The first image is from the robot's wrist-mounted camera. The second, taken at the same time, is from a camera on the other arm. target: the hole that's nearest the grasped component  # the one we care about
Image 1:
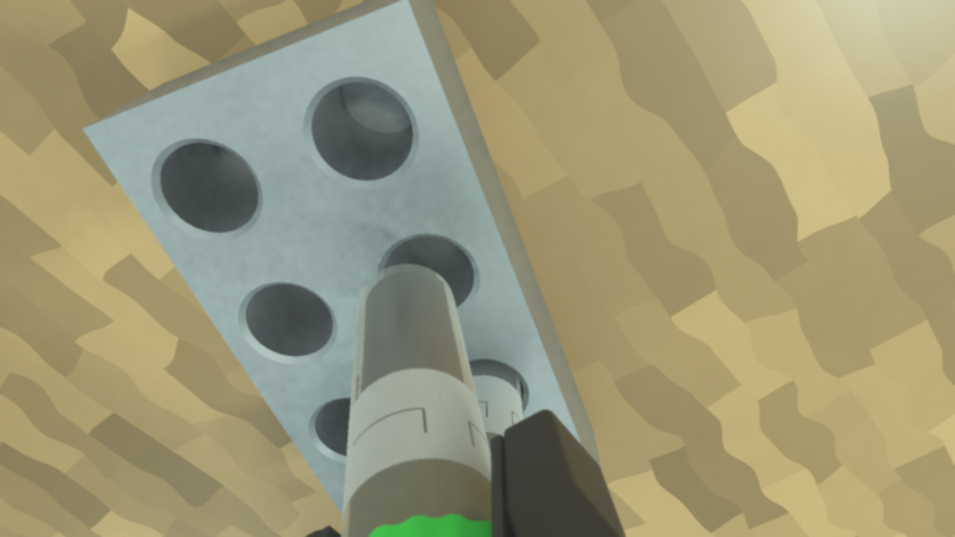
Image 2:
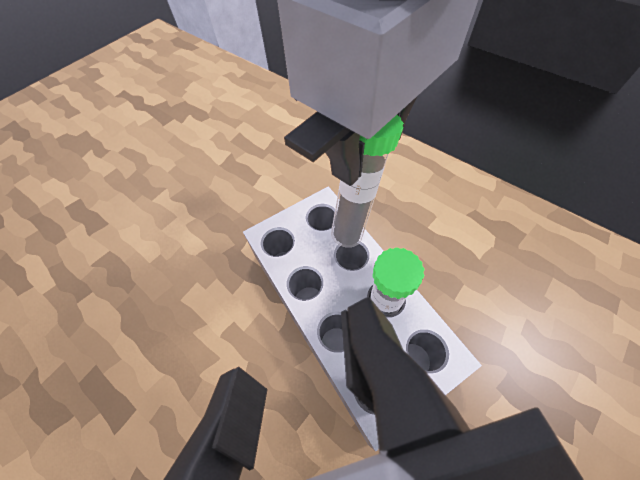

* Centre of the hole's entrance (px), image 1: (428, 279)
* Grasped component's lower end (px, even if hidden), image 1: (406, 306)
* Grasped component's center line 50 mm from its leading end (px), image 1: (414, 406)
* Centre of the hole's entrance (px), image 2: (351, 254)
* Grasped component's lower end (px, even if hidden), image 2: (346, 235)
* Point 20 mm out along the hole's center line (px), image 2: (352, 244)
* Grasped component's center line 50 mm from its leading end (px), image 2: (356, 196)
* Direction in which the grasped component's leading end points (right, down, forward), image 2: [-0.08, 0.60, 0.80]
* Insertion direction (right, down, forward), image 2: [0.04, 0.50, 0.87]
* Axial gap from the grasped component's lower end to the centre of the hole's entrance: 27.4 mm
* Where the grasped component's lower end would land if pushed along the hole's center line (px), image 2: (345, 249)
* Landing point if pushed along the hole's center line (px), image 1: (414, 262)
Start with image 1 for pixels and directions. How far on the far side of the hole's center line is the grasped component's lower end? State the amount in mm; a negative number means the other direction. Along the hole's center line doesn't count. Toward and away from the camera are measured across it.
-5.7
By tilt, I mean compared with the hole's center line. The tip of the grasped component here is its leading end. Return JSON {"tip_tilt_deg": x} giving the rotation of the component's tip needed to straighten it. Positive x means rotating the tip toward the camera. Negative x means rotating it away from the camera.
{"tip_tilt_deg": 7}
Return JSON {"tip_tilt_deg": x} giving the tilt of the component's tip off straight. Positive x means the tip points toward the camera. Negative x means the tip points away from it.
{"tip_tilt_deg": -7}
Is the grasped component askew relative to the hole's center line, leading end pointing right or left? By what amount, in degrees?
Left, 7°
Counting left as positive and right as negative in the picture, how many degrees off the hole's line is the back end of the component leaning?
-7°
